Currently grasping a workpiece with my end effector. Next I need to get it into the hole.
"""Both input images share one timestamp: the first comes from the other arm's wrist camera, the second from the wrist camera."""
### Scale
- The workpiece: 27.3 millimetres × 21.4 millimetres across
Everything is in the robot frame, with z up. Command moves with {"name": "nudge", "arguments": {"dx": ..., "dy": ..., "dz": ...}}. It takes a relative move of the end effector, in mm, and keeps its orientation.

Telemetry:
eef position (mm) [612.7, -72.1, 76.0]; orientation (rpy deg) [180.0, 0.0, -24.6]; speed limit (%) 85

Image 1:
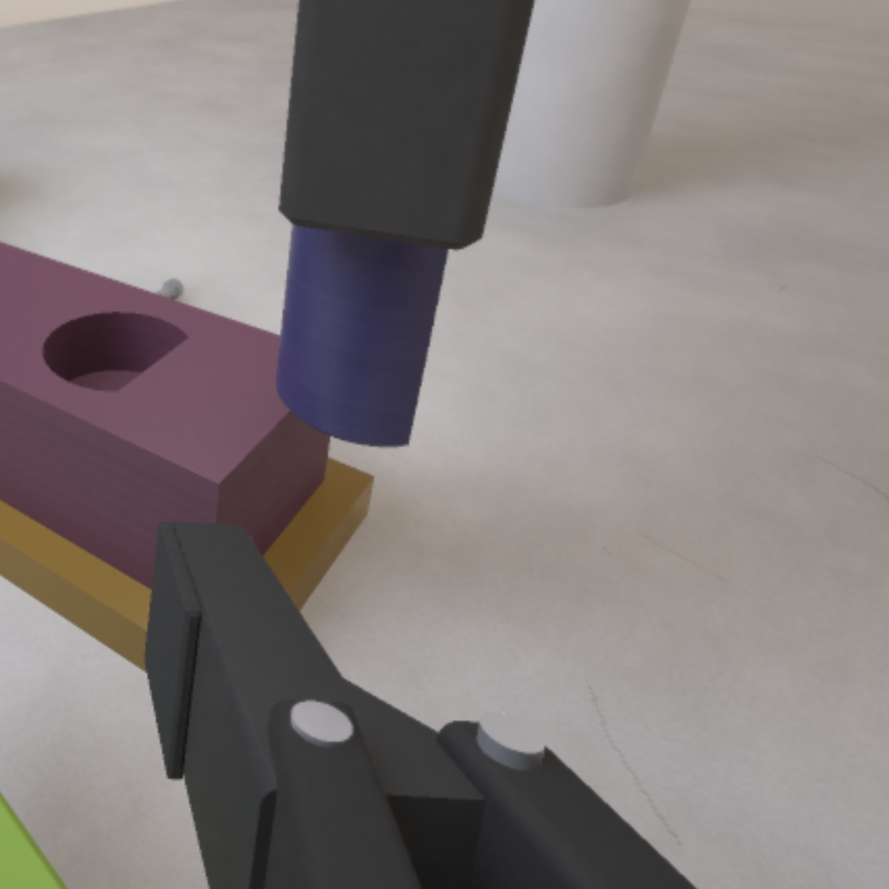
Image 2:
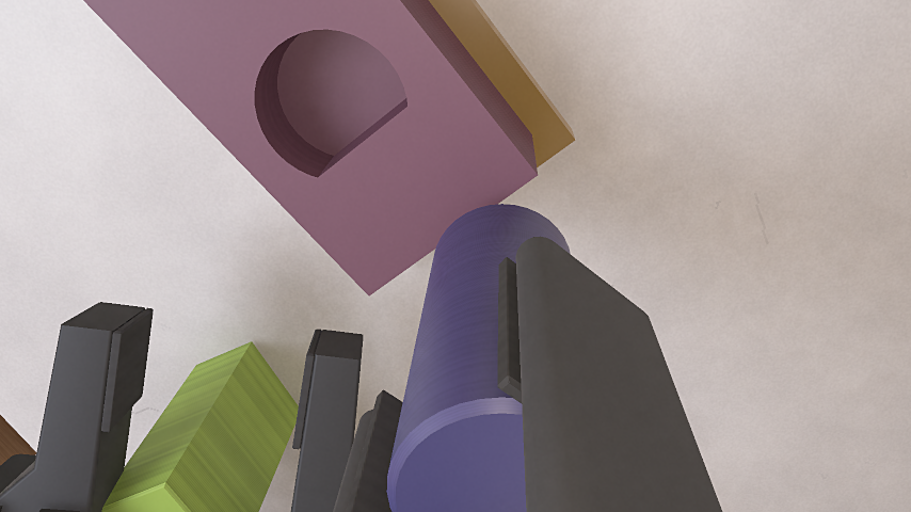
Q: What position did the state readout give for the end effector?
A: [612.7, -72.1, 76.0]
